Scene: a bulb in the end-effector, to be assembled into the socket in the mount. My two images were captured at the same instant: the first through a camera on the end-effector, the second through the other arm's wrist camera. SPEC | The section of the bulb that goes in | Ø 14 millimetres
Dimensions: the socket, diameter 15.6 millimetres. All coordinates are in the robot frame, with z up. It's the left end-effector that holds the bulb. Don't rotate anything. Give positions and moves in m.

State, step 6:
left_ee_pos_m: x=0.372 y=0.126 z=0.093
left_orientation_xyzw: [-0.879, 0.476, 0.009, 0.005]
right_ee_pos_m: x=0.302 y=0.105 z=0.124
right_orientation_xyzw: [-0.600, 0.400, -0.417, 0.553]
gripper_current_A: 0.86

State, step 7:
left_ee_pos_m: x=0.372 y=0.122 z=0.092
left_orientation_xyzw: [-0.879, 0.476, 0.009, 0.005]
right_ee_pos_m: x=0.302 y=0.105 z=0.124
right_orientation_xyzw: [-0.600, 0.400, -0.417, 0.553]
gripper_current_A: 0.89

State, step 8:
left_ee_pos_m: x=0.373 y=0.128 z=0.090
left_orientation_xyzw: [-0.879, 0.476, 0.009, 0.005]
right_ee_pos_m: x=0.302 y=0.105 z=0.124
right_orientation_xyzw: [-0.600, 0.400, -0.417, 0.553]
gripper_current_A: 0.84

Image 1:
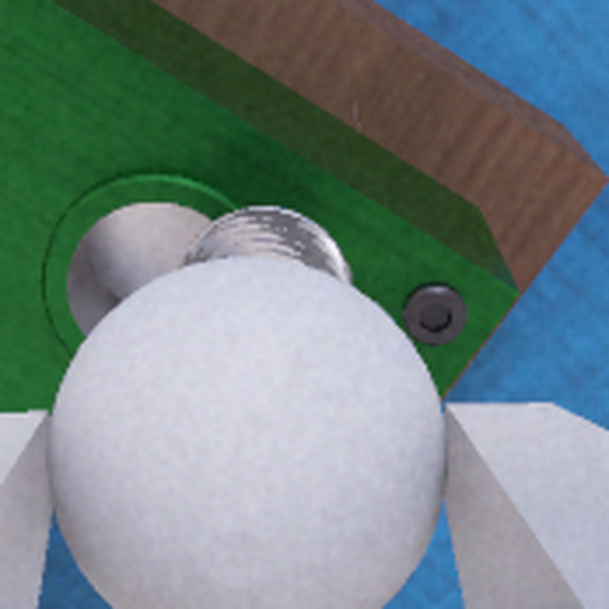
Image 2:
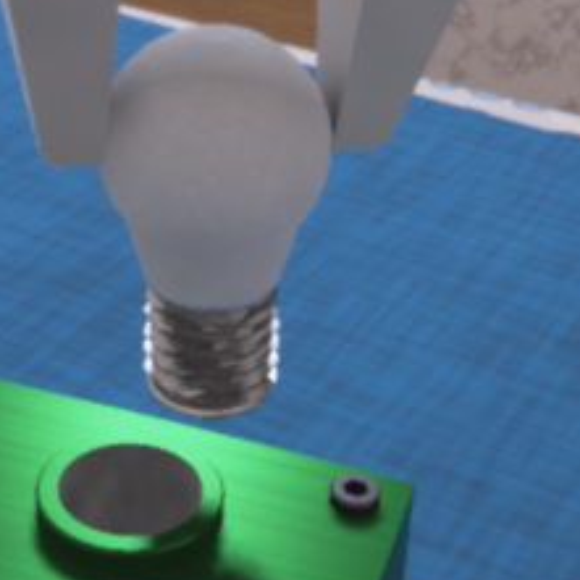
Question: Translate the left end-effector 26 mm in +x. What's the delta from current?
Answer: x=0.026 y=0.000 z=0.000
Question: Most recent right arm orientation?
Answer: [-0.600, 0.400, -0.417, 0.553]
